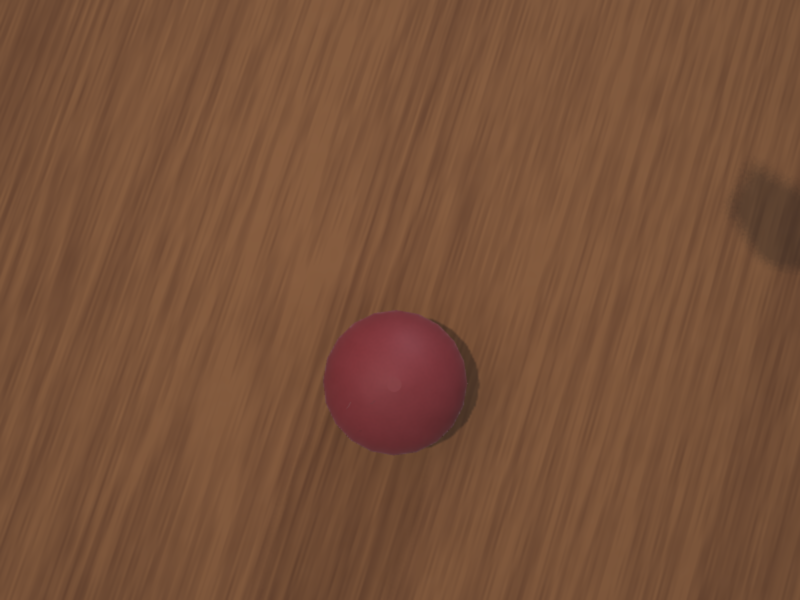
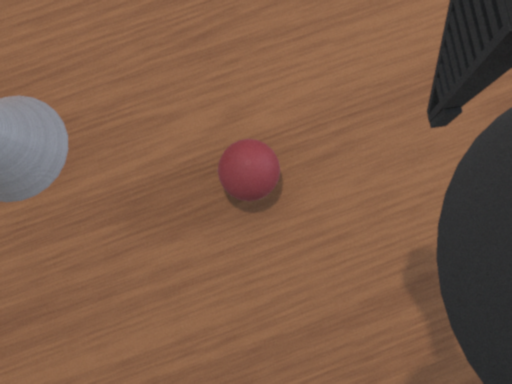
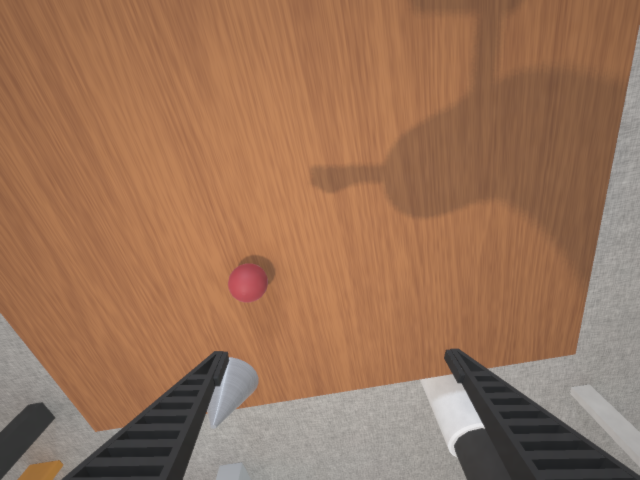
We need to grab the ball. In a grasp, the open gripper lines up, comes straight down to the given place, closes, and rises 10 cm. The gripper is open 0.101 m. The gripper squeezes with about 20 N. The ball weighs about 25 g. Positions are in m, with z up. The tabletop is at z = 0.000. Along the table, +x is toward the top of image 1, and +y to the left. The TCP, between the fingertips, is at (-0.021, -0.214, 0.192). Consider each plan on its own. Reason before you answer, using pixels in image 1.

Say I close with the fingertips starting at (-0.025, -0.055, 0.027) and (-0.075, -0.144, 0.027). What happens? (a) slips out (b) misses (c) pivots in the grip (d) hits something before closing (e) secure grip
Open fingertips: (218, 349) and (516, 519)
Their height above the table: 0.027 m
Way in: clear.
The fingers overlap it by 0.011 m from their tips.
They meet a corner or a slope.
That's too steep for friction to hold.
Answer: a

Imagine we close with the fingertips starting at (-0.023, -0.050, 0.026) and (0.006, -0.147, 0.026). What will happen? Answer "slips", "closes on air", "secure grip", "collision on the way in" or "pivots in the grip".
Open fingertips: (201, 340) and (522, 244)
Their height above the table: 0.026 m
Way in: clear.
Between the pads: nothing. They close 0.005 m to the side of it.
Answer: closes on air

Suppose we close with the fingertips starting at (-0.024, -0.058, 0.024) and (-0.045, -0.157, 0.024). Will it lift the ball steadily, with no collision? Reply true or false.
Open fingertips: (229, 345) and (558, 413)
Their height above the table: 0.024 m
Way in: clear.
The fingers overlap it by 0.019 m from their tips.
Width at the pads: 0.041 m
Once gripped, the pads press on it about 10° from head-on.
Weight: about 25 g
Center of mass: (395, 381), 0.001 m horizontally from the middle of where it's gripped
The pads can hold that.
Answer: true
